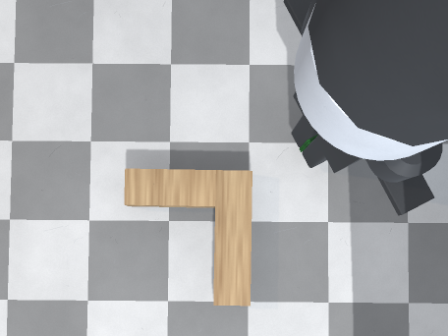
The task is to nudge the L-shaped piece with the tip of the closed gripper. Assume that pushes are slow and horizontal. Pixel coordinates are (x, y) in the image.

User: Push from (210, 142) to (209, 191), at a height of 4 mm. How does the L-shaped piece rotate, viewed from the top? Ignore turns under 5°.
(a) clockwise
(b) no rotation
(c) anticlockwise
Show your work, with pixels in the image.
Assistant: In the image, it goes mostly down.
The center of mass is at (207, 217).
The push's line passes through the center of mass.
Pushing down, through the center of mass, slides it with almost no turn.
Answer: b
